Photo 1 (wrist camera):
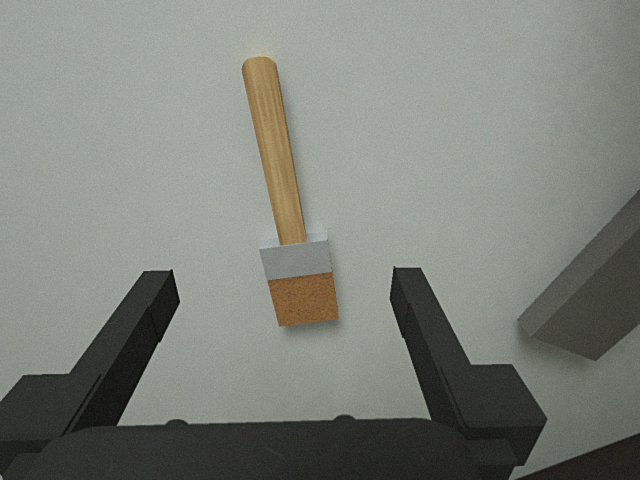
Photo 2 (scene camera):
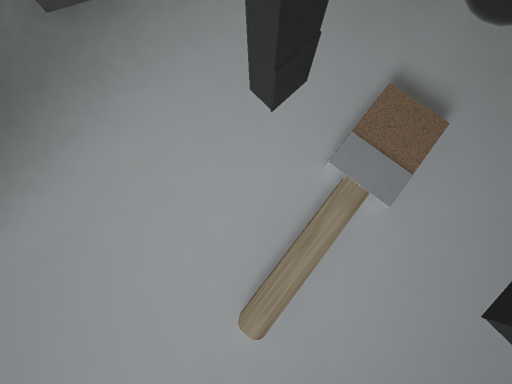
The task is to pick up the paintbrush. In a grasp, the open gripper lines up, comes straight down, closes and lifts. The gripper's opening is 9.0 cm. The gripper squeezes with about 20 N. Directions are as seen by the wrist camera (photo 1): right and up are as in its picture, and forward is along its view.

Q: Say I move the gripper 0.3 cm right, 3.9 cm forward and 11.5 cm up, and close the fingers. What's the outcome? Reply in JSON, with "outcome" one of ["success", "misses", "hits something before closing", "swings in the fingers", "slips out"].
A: {"outcome": "success"}
